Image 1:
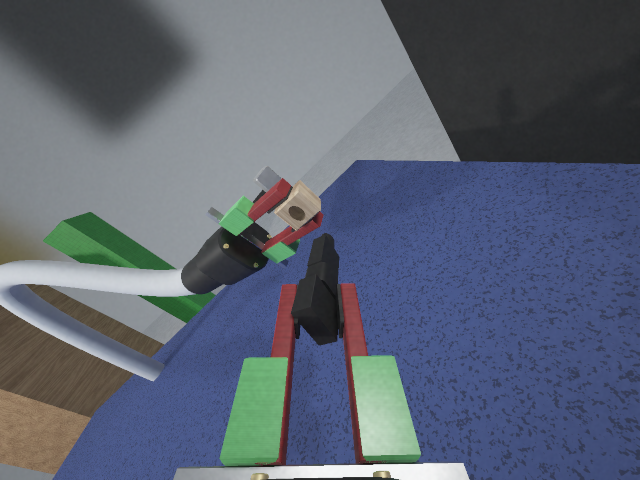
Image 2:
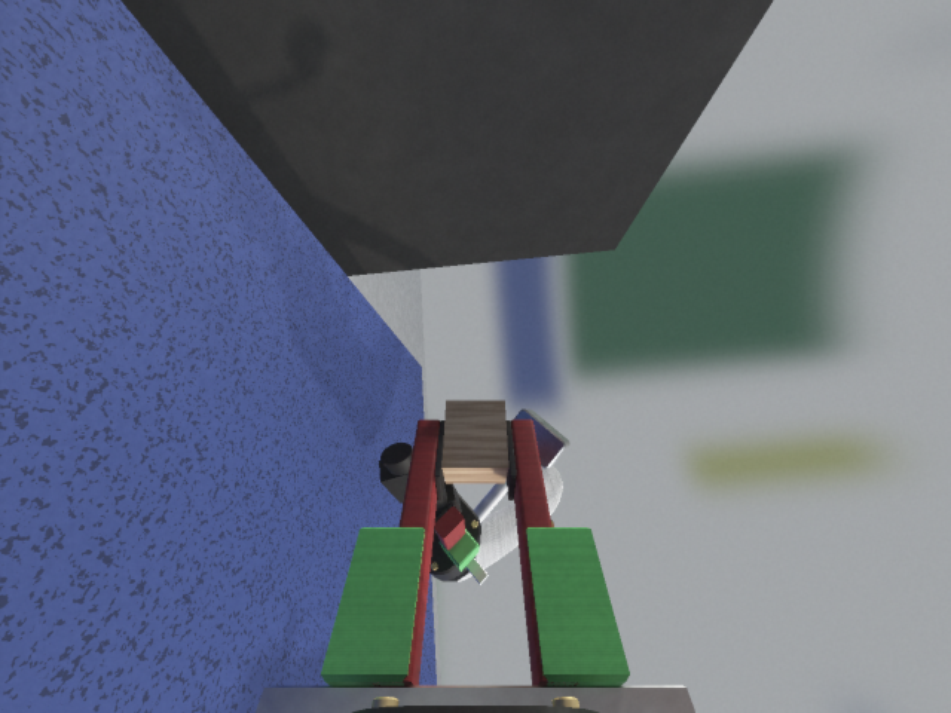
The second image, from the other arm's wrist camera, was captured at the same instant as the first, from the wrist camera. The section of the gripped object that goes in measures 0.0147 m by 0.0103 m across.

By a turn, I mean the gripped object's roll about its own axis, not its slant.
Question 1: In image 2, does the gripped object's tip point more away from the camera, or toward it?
Toward
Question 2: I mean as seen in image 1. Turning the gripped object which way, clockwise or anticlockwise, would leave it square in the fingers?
Clockwise
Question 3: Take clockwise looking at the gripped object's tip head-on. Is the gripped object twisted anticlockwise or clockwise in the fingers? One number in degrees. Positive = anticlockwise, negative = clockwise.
-29
